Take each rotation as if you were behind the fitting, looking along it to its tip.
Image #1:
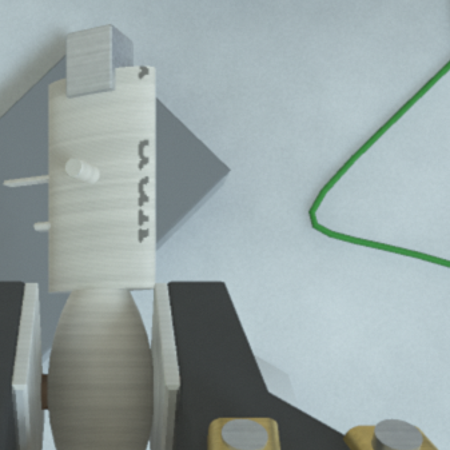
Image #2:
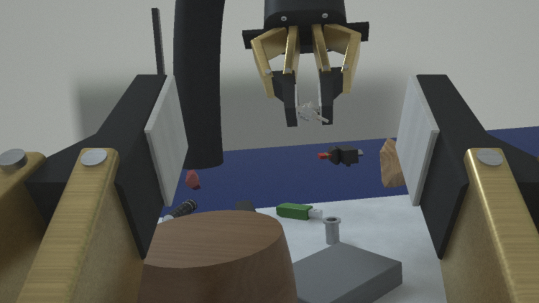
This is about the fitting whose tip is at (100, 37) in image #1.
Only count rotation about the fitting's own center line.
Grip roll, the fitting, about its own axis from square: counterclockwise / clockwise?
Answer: Counterclockwise
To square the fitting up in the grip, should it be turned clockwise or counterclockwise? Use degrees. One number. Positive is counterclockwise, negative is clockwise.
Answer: -28.1
